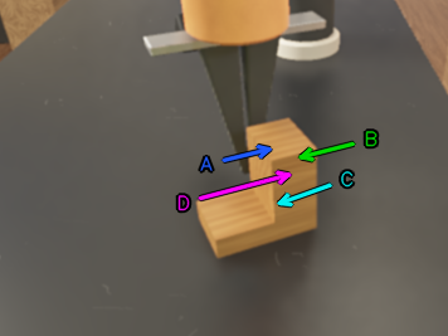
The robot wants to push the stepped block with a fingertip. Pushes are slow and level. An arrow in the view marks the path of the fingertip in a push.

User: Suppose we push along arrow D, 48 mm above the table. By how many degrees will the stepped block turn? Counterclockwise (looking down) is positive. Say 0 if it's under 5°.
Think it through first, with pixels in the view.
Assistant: The push goes from (200, 198) to (288, 174).
In the view, it goes mostly right.
The center of mass is at (270, 188). Projected to the push's height, it's at (269, 166).
The push's line passes below the center of mass.
Pushing right, below the center of mass, turns it counterclockwise.
Answer: 32
